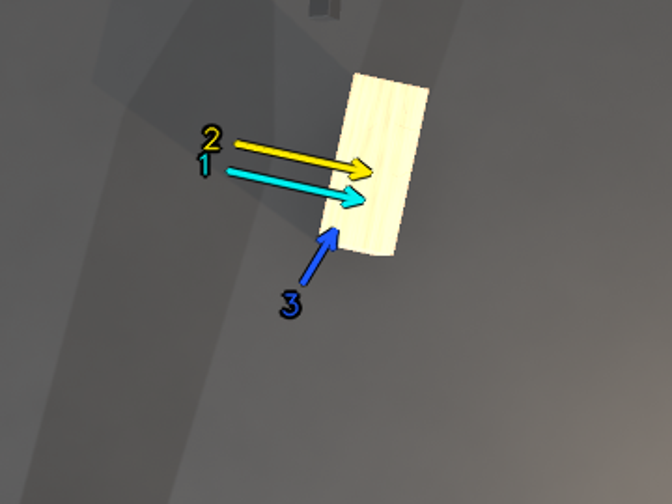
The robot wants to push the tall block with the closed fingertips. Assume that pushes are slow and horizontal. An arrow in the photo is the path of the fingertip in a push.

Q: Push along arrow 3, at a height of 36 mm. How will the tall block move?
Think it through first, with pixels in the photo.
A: The push goes from (303, 282) to (334, 231).
In the photo, it goes mostly up.
The center of mass is at (367, 174). Projected to the push's height, it's at (364, 178).
The push's line passes through the center of mass.
Pushing up, through the center of mass, slides it with almost no turn.
Answer: It slides along with almost no turn.
